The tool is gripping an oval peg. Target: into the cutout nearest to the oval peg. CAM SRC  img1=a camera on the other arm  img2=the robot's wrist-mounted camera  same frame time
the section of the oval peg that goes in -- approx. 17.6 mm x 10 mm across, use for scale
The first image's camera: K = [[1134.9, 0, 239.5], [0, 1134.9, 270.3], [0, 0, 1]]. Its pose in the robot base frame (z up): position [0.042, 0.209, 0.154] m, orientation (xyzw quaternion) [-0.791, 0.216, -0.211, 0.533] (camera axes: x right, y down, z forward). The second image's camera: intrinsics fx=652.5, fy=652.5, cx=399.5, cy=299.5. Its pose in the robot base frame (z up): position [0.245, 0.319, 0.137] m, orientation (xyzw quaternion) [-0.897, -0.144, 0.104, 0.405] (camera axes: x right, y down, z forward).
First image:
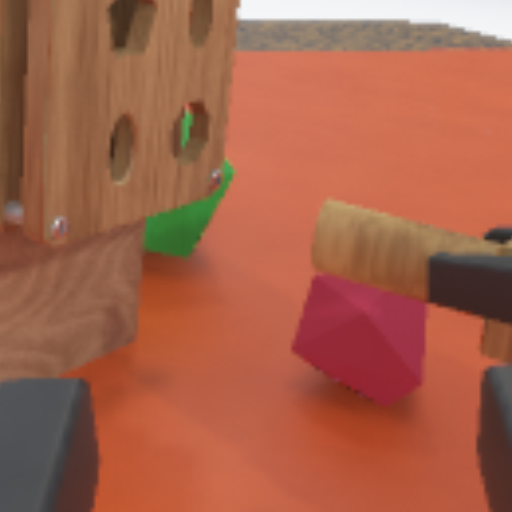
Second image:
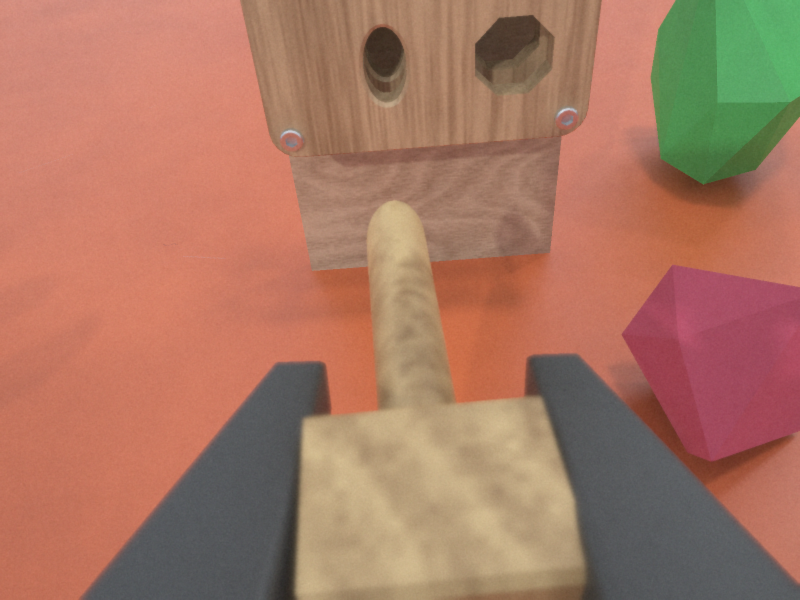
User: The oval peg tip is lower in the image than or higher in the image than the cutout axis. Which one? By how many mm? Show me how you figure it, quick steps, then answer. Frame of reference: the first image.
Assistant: Tip at (322, 234), cutout at (123, 149)
Gap along the axis ≈ 60.3 mm
Pushed straight in, it lands at (122, 176)
Its miss has a component of 26.1 px down in the image
Scale that way ≈ 3.85 px/mm
Offset = 26.1 / 3.85 = 6.8 mm
=> 6.8 mm lower
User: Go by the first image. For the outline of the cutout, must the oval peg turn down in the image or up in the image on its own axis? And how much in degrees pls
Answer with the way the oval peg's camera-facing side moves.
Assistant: 1° down
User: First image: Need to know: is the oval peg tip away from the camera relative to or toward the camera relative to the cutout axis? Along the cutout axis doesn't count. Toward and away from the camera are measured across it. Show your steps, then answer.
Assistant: The first image: tip at (322, 234), cutout at (123, 149)
The second image: tip at (396, 245), cutout at (384, 67)
Let g be the gap along the axis, d the offset away from the first image's camera, and s the offset downward in the first image
s ≈ 6.8 mm
In the first image it looks 50.1 mm out along the axis: 0.8 g + 0.59 d - 0.01 s = 50.1
In the second image it looks 0.7 mm across the axis (right is positive): 0.96 d - 0.28 s = 0.7
Solving: g = 60.7 mm, d = 2.7 mm
=> Away
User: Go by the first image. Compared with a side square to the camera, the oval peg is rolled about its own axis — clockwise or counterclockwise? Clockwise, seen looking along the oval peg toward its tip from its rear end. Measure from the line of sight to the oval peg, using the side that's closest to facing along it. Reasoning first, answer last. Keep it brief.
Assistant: Across its tip, its midline runs from (317, 269) to (327, 199)
Square to the camera, that would run from (312, 270) to (332, 199)
So it's rolled about 18° counterclockwise
=> Counterclockwise
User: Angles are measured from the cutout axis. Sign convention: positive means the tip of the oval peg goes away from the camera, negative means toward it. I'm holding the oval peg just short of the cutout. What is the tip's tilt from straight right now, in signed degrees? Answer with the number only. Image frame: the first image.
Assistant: -2
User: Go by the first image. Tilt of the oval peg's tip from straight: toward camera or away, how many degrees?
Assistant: Toward, 2°
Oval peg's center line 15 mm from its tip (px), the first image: (380, 251)
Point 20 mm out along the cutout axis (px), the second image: (386, 103)
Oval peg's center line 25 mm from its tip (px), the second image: (409, 349)
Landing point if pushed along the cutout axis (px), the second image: (389, 97)
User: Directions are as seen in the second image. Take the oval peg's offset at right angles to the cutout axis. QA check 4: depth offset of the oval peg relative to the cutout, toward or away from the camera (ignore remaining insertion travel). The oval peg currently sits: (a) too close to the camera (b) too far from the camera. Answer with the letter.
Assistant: b
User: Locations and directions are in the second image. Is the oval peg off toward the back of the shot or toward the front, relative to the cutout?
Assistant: Toward the back
